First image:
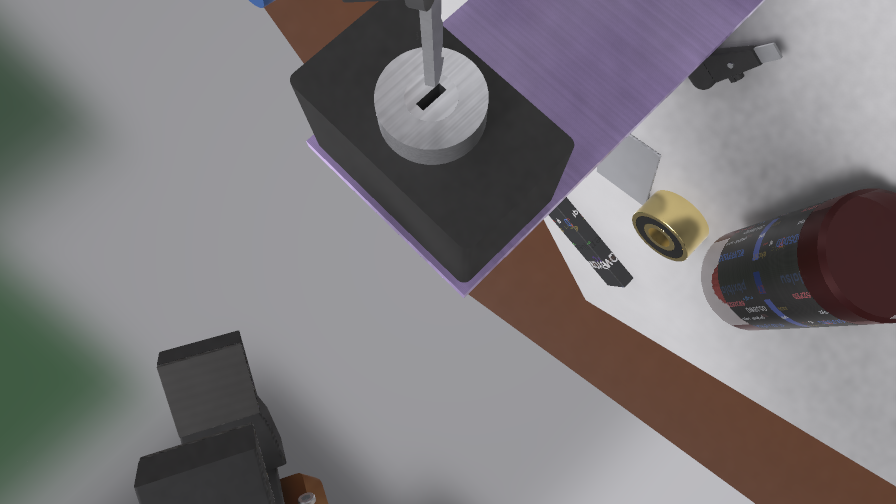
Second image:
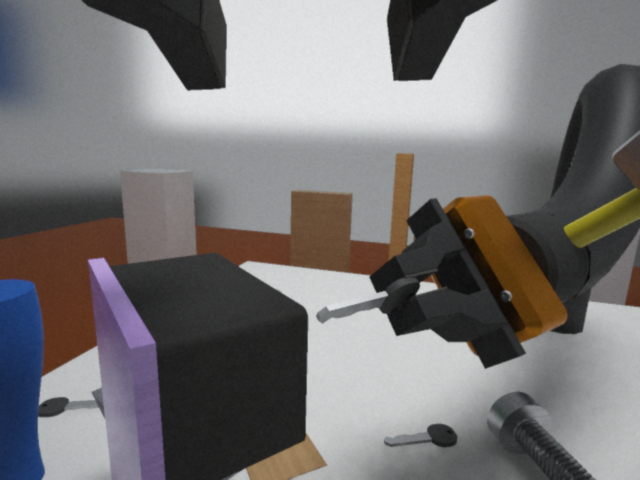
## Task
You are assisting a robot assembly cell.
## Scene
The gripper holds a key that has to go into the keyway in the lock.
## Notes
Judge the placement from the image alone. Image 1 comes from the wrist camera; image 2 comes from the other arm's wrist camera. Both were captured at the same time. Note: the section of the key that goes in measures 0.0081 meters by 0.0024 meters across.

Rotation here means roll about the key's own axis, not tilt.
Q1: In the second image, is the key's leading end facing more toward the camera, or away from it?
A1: Toward
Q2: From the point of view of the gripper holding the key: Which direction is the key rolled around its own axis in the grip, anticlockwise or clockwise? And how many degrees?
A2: Clockwise, 17.6 degrees
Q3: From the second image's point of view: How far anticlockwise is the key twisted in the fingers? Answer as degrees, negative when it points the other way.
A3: 17.6
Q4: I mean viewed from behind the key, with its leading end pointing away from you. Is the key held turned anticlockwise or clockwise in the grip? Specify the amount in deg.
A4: Clockwise, 17.6 degrees
